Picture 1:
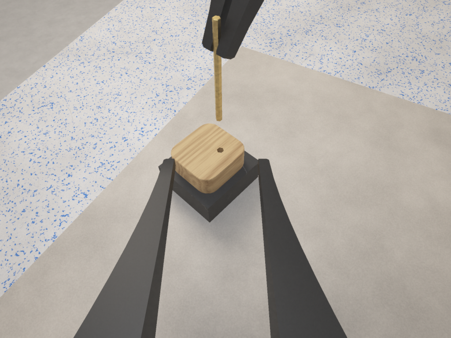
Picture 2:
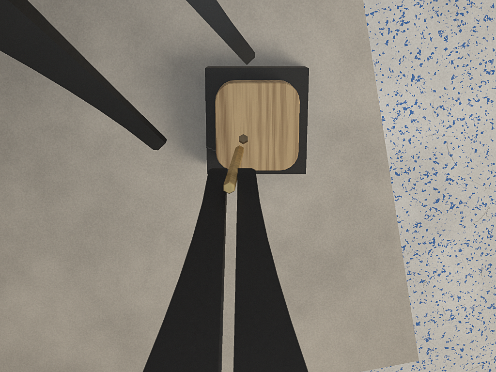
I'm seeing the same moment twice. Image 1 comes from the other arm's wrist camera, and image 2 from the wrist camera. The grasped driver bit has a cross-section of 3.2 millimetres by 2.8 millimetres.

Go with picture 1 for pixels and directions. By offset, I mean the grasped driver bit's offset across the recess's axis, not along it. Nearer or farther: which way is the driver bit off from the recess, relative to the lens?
Nearer

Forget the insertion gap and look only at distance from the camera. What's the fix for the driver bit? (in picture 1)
Move it away from the camera.

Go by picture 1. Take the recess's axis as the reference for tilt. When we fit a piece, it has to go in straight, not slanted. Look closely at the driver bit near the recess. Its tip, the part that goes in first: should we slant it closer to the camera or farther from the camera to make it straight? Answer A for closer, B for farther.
A
